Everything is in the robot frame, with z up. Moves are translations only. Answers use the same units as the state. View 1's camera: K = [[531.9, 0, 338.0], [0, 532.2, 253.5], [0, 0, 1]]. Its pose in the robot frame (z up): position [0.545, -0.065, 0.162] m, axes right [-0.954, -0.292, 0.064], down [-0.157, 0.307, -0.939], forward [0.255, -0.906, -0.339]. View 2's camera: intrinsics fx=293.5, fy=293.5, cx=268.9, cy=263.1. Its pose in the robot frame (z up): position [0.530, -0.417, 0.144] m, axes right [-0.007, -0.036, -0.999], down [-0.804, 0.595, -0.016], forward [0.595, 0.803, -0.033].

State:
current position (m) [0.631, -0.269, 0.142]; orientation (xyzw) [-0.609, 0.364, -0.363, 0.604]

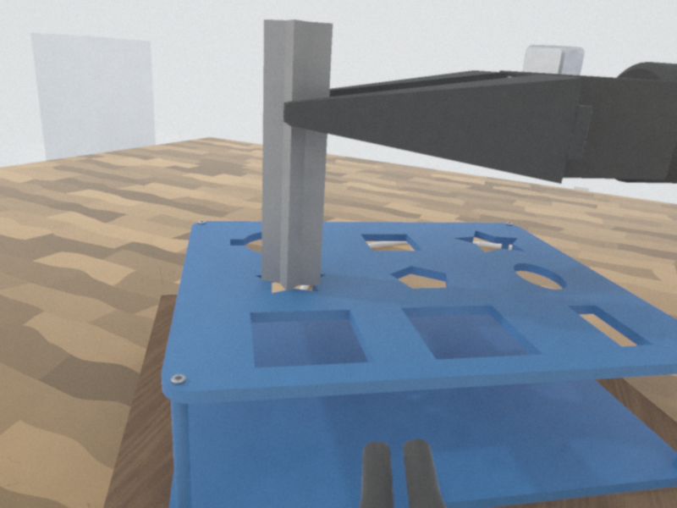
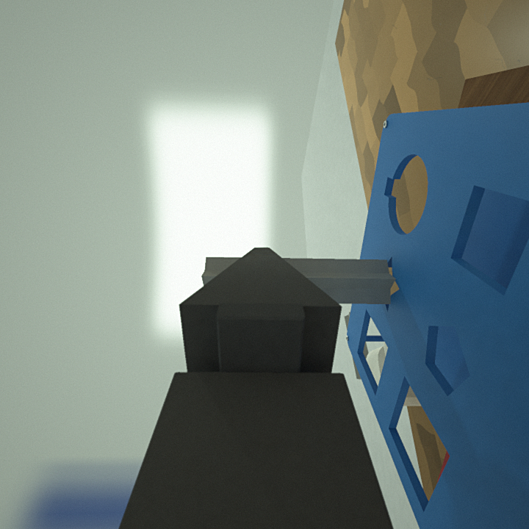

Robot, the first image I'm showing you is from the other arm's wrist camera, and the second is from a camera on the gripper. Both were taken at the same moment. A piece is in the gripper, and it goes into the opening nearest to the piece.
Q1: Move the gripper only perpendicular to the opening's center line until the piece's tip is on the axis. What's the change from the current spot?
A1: [0.000, 0.000, 0.000]
